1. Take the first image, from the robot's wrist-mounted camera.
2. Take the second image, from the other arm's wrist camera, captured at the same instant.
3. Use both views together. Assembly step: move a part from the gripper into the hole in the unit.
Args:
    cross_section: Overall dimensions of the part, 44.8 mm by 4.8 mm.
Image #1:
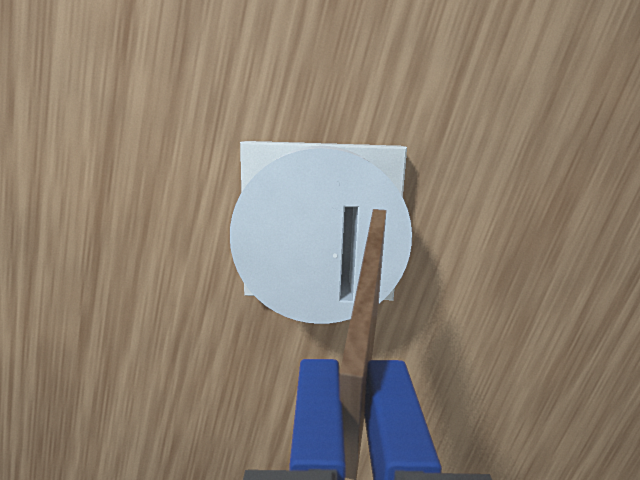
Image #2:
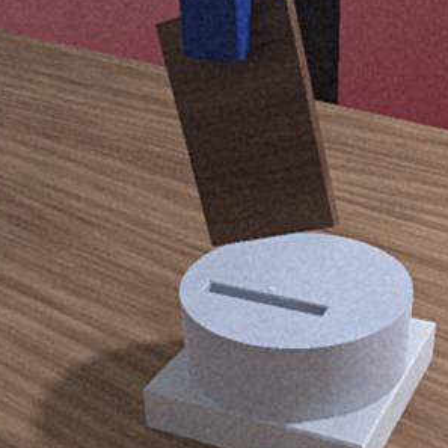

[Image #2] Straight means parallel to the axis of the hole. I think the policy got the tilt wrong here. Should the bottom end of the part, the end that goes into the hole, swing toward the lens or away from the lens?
away
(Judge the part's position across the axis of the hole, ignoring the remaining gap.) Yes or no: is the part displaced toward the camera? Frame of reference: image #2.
Yes
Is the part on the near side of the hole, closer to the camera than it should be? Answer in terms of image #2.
Yes
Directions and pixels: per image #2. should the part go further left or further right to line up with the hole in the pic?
further left
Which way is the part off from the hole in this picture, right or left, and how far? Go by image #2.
Right, 4 mm
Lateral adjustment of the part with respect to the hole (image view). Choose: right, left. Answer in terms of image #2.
Left
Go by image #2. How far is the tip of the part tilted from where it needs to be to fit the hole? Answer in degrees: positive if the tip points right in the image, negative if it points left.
+12°
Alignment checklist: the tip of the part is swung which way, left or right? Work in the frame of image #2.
right
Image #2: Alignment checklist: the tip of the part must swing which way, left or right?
left
